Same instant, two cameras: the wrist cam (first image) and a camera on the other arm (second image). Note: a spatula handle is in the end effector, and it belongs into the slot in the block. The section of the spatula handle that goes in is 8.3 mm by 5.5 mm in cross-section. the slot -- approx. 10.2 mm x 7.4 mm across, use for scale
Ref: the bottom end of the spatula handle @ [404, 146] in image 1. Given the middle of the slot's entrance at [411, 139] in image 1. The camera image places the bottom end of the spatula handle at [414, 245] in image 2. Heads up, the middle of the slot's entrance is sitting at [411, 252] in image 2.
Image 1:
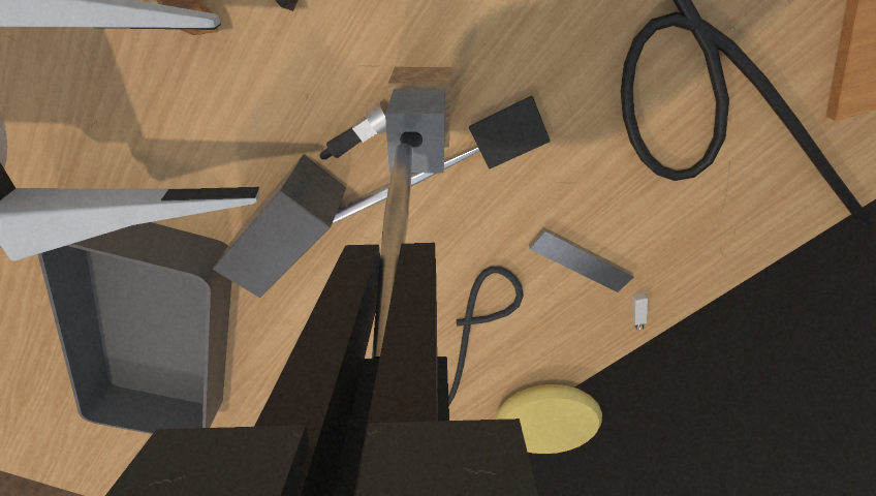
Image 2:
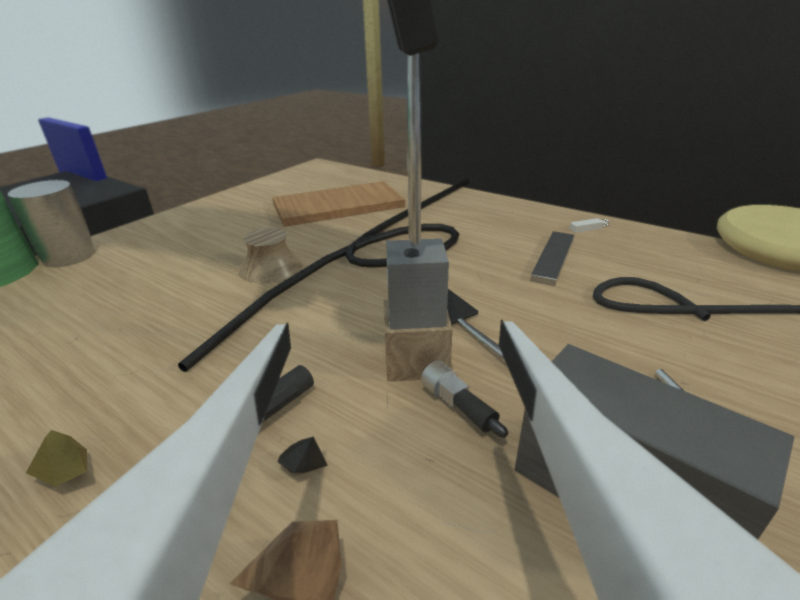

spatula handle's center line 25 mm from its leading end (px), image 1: [401, 172]
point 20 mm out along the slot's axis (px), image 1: [407, 158]
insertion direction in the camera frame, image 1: [0.02, -0.59, 0.81]
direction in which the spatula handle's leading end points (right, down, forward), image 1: [-0.02, -0.59, 0.81]
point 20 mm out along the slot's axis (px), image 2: [411, 213]
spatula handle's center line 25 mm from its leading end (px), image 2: [414, 192]
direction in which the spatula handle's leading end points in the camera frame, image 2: [0.02, 0.86, 0.50]
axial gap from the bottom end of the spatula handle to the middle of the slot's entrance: 0.5 cm
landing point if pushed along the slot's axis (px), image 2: [414, 255]
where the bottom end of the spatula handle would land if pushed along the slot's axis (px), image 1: [405, 142]
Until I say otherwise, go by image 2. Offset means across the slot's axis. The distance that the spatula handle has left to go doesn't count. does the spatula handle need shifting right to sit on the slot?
no
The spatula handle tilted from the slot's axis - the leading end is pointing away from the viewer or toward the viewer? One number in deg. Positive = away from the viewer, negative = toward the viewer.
-2
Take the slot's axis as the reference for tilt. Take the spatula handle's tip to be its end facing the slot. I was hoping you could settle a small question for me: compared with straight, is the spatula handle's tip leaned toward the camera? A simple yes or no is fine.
Yes
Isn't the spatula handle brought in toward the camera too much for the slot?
Yes
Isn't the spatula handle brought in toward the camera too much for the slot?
Yes
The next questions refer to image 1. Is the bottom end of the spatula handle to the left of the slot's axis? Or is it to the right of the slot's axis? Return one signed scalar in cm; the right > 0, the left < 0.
-0.2
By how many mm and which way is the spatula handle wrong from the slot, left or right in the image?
2 mm left
